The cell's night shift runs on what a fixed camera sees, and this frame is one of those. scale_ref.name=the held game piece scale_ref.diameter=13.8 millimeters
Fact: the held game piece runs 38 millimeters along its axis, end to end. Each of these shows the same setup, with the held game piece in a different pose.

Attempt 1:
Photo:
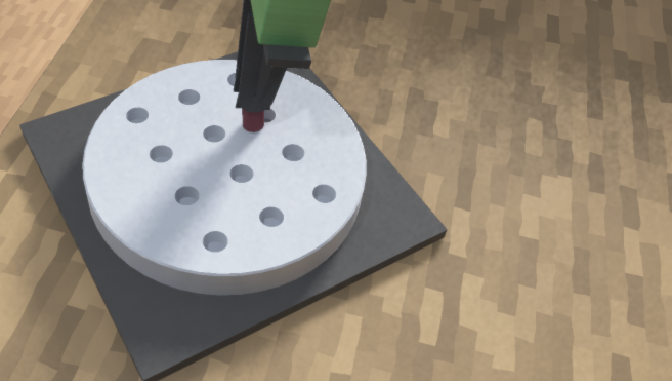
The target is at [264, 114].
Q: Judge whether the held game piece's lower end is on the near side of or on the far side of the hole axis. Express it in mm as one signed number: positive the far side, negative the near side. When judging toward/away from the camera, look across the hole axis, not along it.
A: -10.5
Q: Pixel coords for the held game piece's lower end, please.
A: [253, 125]
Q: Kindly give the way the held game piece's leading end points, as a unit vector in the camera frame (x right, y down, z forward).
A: [-0.04, 0.69, 0.73]

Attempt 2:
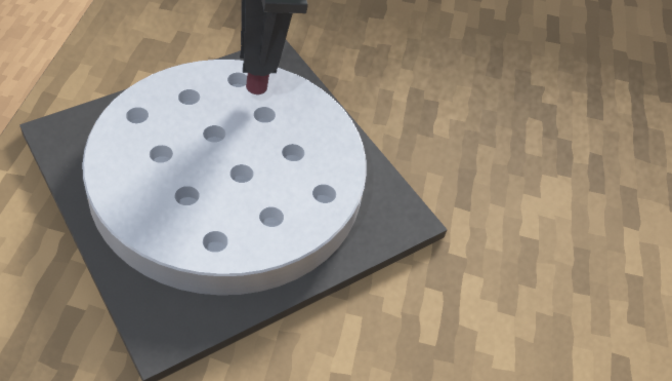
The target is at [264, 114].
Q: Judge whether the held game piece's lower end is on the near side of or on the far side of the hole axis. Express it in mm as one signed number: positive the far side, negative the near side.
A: 14.1
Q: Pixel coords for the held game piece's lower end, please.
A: [256, 87]
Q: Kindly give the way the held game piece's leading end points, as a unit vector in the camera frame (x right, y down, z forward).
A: [-0.13, 0.62, 0.77]

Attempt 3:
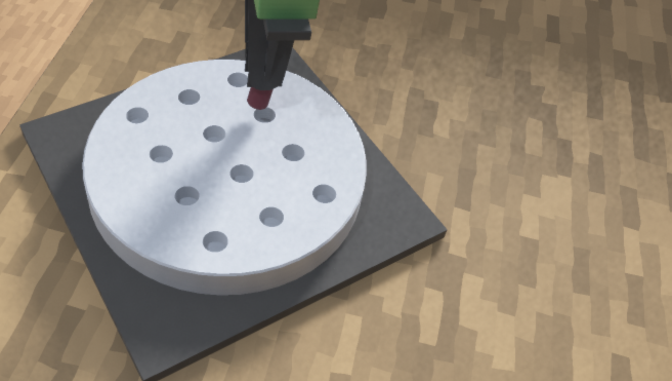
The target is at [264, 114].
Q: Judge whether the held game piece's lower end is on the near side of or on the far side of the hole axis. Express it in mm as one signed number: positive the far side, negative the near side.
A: 1.4
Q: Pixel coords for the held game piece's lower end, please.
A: [257, 102]
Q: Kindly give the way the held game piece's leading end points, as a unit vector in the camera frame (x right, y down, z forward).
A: [-0.25, 0.64, 0.73]

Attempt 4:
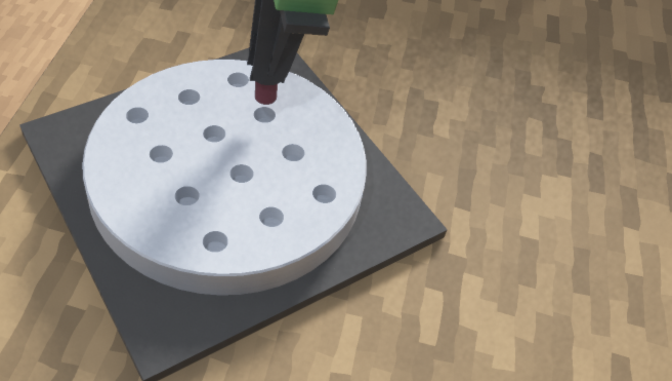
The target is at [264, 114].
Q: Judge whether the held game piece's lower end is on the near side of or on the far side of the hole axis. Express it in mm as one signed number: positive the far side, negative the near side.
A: 0.0
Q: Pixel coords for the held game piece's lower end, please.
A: [265, 97]
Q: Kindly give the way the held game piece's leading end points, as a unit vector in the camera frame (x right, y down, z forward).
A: [-0.07, 0.64, 0.77]

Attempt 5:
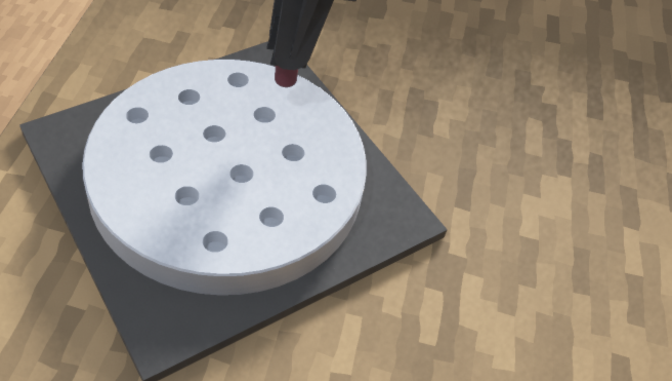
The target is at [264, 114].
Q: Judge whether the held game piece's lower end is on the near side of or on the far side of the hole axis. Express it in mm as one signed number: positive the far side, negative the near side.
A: 2.5
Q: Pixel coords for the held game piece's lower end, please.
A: [285, 79]
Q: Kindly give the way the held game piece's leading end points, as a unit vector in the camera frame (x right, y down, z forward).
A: [-0.06, 0.55, 0.83]
